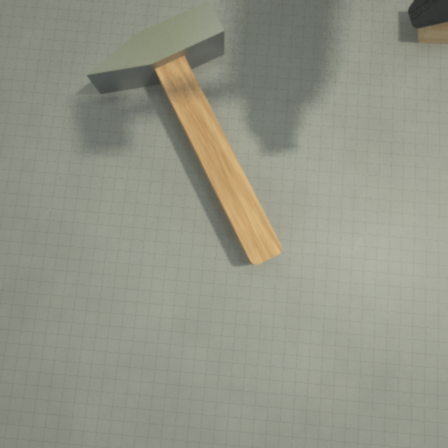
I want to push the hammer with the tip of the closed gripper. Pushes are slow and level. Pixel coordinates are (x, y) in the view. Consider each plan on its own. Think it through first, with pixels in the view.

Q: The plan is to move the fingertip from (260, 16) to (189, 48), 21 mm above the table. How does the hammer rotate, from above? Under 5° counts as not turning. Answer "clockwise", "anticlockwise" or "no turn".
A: Center of mass: (172, 61)
Looking along the push, its line passes 1 mm left of the center of mass.
That leaves almost no lever to turn it.
Answer: no turn

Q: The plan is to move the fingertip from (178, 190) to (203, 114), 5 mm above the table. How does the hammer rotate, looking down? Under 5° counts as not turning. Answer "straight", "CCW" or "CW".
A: Center of mass: (172, 61)
Looking along the push, its line passes 37 mm right of the center of mass.
Pushing on the right turns it counterclockwise.
Answer: CCW

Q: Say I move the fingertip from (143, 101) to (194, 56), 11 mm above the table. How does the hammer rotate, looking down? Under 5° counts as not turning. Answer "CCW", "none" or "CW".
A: Center of mass: (172, 61)
Looking along the push, its line passes 8 mm right of the center of mass.
Pushing on the right turns it counterclockwise.
Answer: CCW

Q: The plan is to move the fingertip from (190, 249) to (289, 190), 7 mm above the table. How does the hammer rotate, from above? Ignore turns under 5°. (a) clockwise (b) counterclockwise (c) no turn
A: Center of mass: (172, 61)
Looking along the push, its line passes 144 mm right of the center of mass.
Pushing on the right turns it counterclockwise.
Answer: b

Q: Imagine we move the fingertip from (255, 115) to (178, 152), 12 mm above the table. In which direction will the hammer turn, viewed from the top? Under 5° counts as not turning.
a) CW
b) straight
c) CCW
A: Center of mass: (172, 61)
Looking along the push, its line passes 73 mm left of the center of mass.
Pushing on the left turns it clockwise.
Answer: a

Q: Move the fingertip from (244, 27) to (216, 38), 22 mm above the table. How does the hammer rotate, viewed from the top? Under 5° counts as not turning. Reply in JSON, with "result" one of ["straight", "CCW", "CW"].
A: Center of mass: (172, 61)
The line of the push goes through the center of mass.
That leaves almost no lever to turn it.
Answer: {"result": "straight"}

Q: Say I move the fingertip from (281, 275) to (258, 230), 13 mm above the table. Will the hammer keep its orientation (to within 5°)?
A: Center of mass: (172, 61)
Looking along the push, its line passes 1 mm right of the center of mass.
That leaves almost no lever to turn it.
Answer: Yes.
